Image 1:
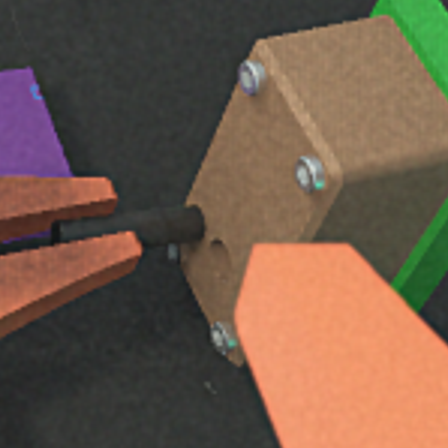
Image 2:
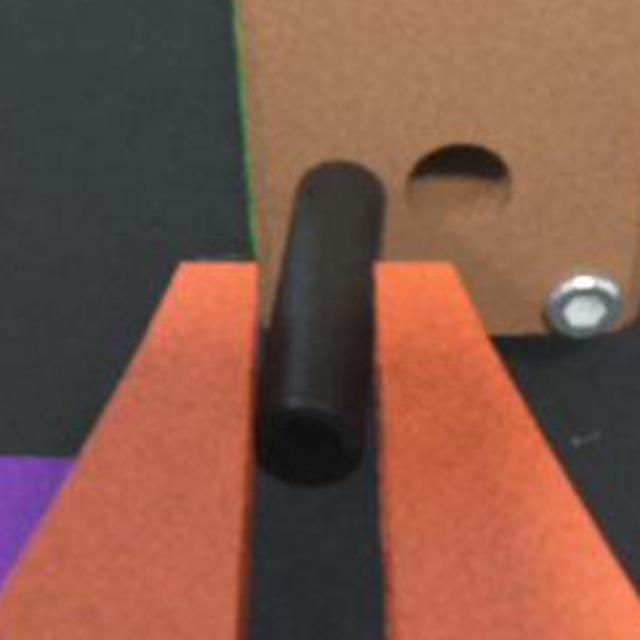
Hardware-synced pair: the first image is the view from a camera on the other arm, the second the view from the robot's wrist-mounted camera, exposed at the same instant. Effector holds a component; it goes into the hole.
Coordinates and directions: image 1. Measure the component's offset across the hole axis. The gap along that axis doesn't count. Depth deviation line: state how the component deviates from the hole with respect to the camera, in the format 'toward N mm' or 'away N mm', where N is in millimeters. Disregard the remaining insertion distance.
away 5.2 mm
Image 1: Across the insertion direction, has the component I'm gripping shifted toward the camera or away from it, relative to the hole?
It has shifted away from the camera.
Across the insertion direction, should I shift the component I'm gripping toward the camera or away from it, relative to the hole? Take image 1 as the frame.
I should shift it toward the camera.
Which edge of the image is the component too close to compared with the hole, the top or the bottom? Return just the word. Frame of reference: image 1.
top
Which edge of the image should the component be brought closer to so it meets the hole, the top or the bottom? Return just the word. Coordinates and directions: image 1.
bottom
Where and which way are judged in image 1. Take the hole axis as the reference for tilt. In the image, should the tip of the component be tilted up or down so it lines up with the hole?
up
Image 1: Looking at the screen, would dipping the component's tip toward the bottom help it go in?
No
